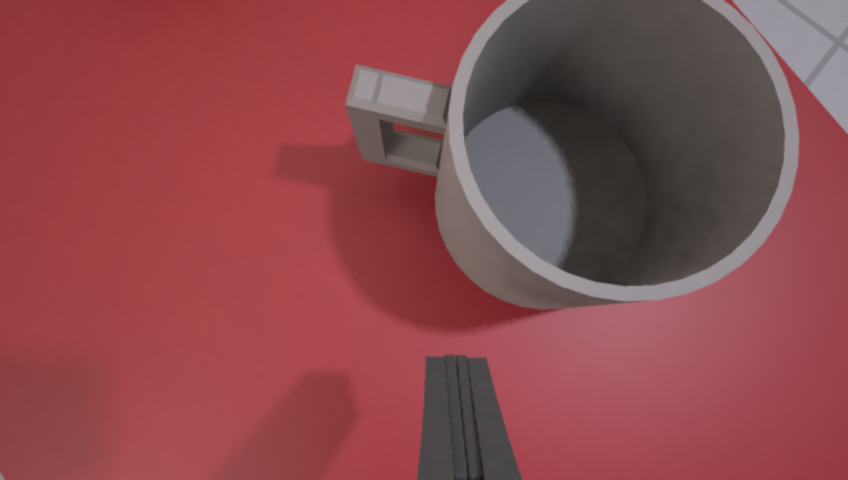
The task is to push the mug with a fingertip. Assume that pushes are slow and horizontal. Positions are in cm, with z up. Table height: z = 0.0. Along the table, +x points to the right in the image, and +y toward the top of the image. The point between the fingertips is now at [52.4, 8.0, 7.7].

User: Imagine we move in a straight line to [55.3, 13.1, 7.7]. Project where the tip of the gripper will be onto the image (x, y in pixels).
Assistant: [566, 176]

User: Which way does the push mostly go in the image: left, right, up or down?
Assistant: up

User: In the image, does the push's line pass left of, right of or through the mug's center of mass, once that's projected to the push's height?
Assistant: Through it

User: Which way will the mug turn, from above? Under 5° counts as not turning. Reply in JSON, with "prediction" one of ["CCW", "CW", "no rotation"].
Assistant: {"prediction": "no rotation"}

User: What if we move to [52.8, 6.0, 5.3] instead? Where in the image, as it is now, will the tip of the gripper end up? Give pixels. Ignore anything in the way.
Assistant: [459, 451]

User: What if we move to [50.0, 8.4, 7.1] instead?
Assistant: [355, 367]
